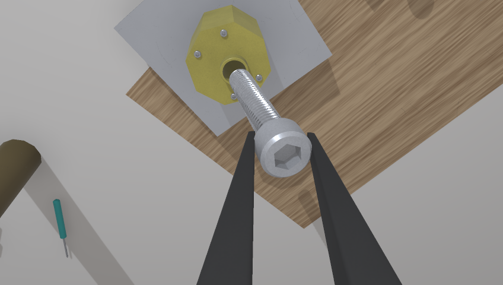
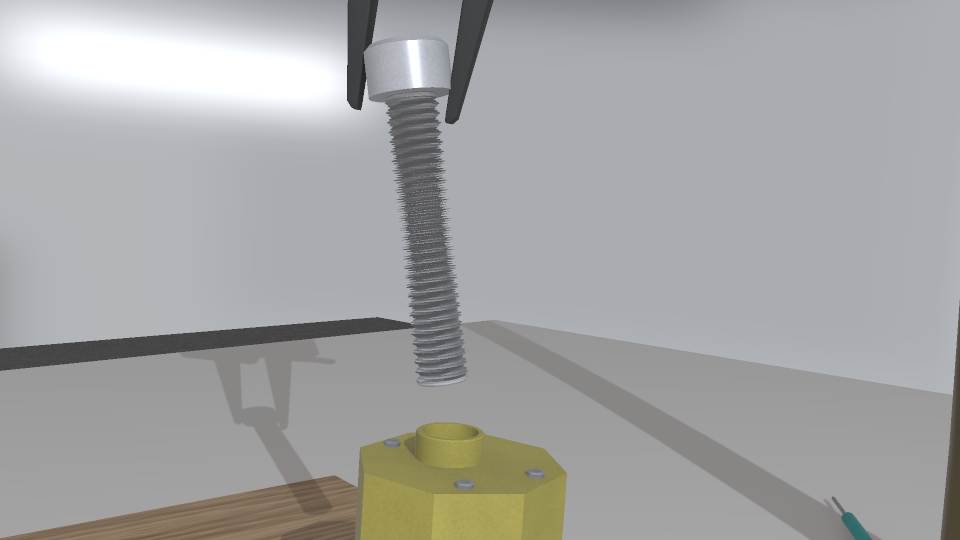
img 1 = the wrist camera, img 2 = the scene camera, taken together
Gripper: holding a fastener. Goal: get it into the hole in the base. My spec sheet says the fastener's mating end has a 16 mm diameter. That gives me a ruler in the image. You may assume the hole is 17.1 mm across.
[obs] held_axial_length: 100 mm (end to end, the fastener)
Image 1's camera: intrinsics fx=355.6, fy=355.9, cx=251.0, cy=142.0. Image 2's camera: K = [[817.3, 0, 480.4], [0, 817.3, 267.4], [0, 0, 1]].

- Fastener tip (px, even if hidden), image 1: [240, 79]
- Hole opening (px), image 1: [234, 71]
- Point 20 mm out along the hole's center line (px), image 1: [235, 82]
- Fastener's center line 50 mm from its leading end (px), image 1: [259, 110]
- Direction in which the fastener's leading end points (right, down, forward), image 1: [-0.24, -0.50, 0.83]
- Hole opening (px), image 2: [450, 431]
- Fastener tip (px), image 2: [442, 381]
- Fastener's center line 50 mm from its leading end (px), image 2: [424, 214]
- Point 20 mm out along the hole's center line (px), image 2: [454, 365]
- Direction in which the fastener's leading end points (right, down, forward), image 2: [0.11, 0.99, 0.06]
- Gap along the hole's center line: 15 mm
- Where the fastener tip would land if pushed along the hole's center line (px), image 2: [439, 430]
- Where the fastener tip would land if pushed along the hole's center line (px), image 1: [239, 71]
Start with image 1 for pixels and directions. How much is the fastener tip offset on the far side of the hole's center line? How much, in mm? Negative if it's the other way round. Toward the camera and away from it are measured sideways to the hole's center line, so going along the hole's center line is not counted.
0
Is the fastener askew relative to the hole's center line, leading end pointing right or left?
Left
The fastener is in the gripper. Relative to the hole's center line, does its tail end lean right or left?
Right
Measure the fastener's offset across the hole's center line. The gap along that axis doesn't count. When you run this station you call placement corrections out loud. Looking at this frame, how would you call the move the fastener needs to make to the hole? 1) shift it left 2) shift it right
1
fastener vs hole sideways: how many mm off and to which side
3 mm, right
